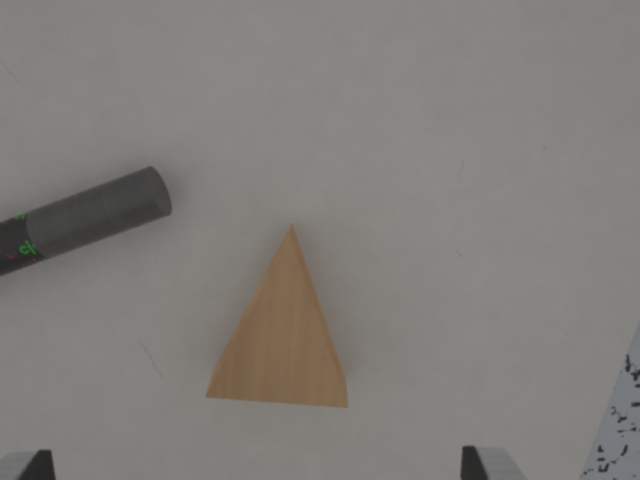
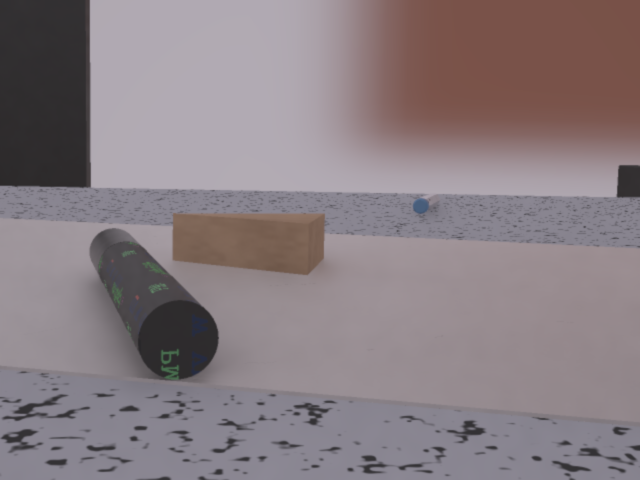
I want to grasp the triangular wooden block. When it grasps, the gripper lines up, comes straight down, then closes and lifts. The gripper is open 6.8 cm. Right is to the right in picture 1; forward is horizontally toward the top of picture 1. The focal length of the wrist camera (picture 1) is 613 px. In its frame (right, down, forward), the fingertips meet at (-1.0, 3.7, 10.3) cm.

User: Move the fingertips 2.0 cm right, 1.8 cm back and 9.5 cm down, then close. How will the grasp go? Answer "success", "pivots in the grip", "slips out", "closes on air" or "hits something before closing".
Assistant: hits something before closing
